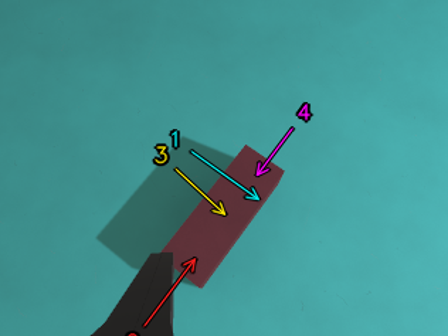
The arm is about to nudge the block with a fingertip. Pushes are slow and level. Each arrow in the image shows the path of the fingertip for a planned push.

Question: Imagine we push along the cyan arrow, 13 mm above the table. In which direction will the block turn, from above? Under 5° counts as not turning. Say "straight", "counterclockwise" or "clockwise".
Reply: clockwise
